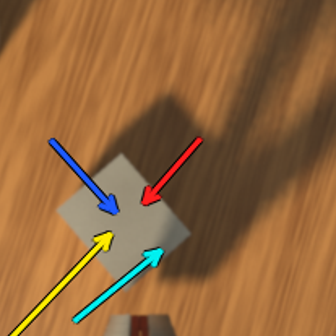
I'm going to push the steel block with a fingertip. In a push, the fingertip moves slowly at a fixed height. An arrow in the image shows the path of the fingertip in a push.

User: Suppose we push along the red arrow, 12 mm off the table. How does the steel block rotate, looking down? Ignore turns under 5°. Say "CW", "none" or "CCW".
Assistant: none
